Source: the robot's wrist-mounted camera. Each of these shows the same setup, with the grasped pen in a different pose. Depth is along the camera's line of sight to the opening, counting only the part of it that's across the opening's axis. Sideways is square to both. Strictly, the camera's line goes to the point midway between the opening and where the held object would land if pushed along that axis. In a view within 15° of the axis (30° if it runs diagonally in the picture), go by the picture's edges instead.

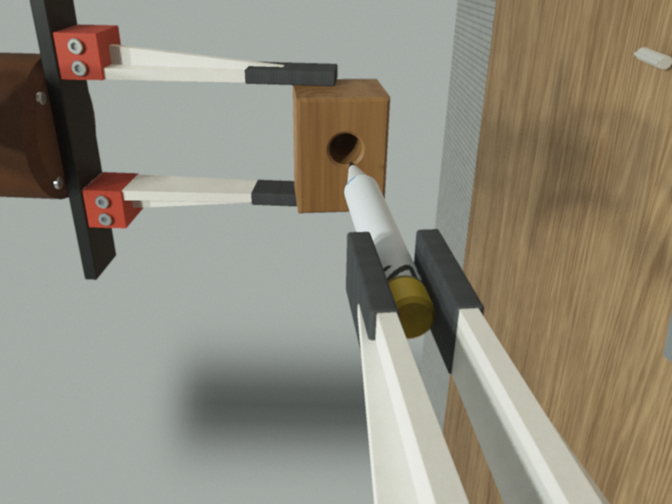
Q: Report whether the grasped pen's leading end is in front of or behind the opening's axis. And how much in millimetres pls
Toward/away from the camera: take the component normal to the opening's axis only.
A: 0.0 mm
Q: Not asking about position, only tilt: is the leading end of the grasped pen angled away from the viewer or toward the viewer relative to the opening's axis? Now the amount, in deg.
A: 0.0 degrees
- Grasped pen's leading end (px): (351, 163)
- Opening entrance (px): (345, 149)
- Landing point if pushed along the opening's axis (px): (345, 149)
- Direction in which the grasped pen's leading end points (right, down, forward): [-0.11, -0.46, 0.88]

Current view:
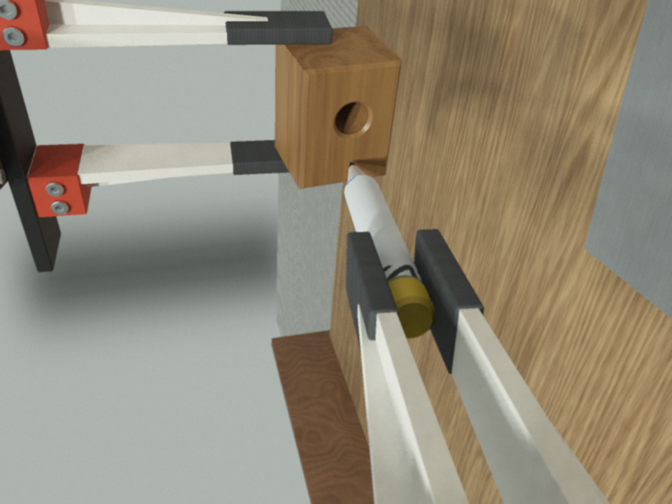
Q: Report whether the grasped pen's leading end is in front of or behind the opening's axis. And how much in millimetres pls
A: Behind, 12.3 mm
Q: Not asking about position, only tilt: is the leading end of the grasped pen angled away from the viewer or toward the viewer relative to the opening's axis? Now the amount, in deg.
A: Away, 19.7 degrees
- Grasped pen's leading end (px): (351, 163)
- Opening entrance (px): (353, 120)
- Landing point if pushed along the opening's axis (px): (348, 159)
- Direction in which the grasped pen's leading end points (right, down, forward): [-0.11, -0.46, 0.88]

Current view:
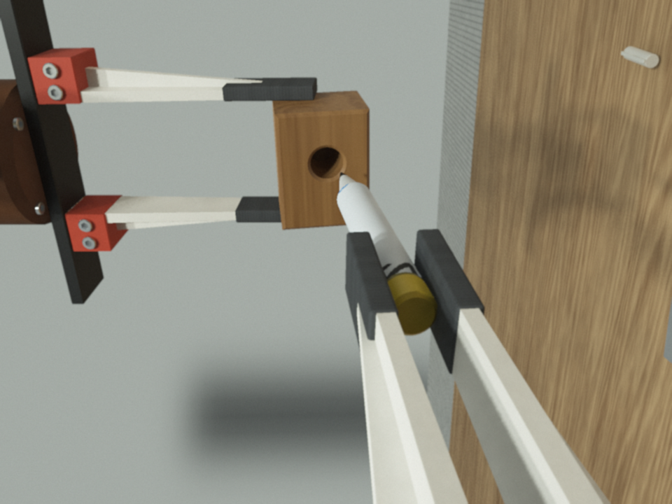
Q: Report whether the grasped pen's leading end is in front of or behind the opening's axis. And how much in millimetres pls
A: Behind, 1.4 mm
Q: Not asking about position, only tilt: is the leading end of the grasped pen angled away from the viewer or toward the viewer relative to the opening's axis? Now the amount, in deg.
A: Away, 1.2 degrees
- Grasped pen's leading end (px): (341, 173)
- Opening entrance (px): (327, 164)
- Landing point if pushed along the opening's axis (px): (337, 164)
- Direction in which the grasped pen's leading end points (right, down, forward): [-0.15, -0.42, 0.90]

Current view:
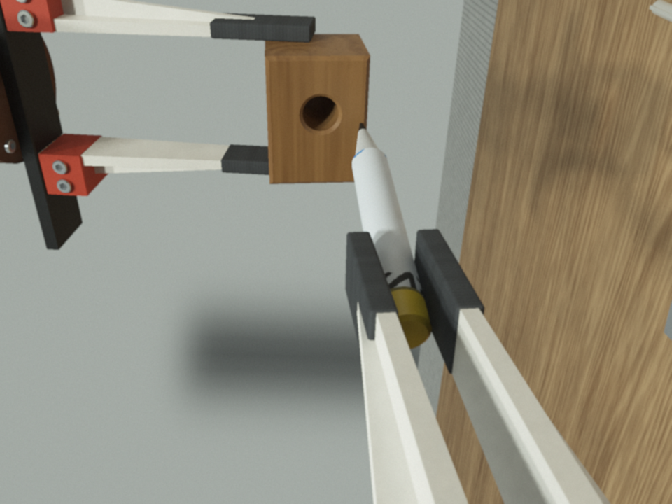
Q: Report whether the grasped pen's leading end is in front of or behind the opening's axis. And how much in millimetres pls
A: Behind, 7.1 mm
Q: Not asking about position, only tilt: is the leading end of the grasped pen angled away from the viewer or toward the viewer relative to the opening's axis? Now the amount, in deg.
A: Toward, 6.0 degrees
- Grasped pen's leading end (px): (361, 124)
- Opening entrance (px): (320, 114)
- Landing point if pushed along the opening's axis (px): (360, 123)
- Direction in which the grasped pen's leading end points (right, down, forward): [-0.07, -0.62, 0.78]

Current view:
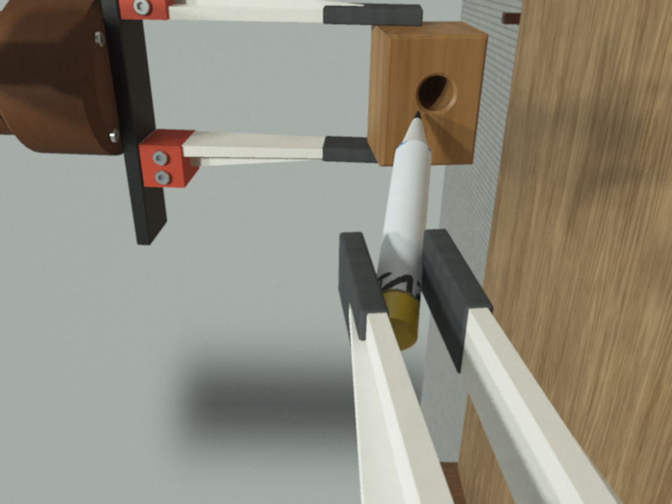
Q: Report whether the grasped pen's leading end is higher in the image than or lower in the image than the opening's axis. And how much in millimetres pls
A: Lower, 4.8 mm
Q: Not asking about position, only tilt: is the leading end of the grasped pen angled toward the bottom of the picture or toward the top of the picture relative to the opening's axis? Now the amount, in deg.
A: Up, 14.3 degrees
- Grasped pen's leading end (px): (418, 112)
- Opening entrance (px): (436, 94)
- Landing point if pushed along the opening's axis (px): (415, 109)
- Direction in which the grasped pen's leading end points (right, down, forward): [0.15, -0.66, 0.73]

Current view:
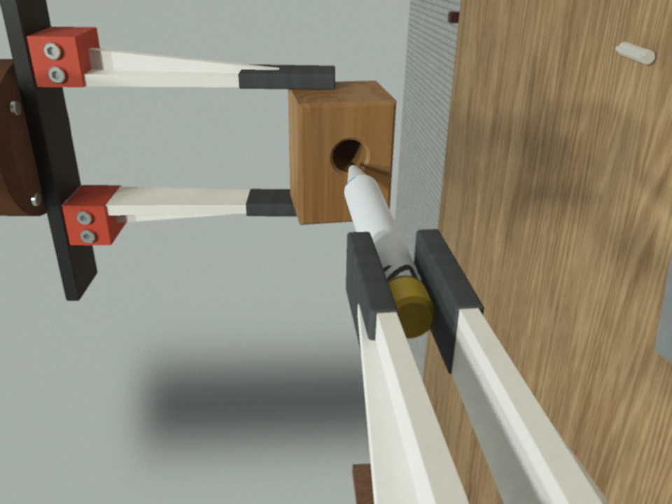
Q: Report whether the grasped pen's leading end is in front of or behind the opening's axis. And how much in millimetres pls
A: Behind, 1.5 mm
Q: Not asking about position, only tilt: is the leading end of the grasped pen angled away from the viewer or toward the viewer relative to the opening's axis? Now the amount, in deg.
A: Away, 2.5 degrees
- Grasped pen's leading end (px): (351, 163)
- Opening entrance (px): (350, 157)
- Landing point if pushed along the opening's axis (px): (350, 161)
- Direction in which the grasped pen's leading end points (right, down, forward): [-0.11, -0.46, 0.88]

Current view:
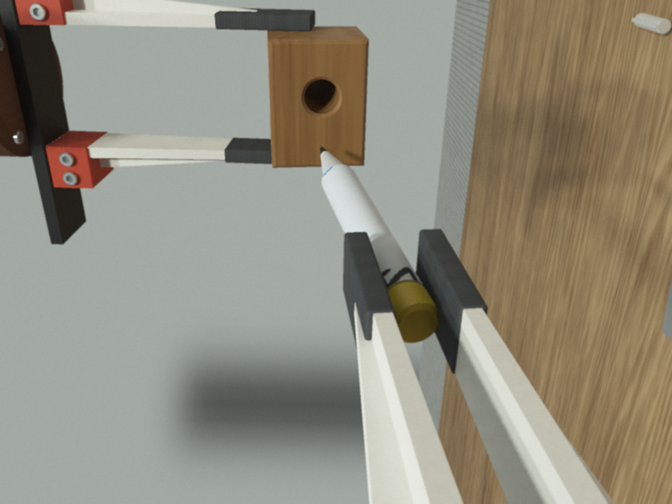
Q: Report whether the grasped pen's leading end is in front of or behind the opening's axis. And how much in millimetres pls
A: Behind, 13.7 mm
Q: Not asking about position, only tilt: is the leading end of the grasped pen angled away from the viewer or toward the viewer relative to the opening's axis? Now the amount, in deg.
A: Toward, 6.4 degrees
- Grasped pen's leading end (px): (321, 148)
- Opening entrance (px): (321, 97)
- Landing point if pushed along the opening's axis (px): (318, 138)
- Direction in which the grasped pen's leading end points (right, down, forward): [-0.23, -0.52, 0.82]

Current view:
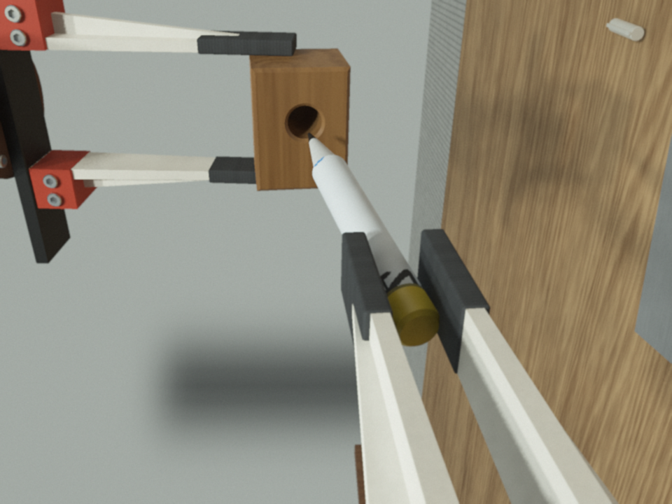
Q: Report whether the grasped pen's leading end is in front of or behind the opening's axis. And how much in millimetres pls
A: Behind, 0.1 mm
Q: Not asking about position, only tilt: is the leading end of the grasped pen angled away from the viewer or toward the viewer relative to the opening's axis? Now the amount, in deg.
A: Toward, 9.0 degrees
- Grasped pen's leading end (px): (309, 134)
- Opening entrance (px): (305, 123)
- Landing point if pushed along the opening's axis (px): (305, 123)
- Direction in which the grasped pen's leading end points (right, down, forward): [-0.28, -0.58, 0.77]
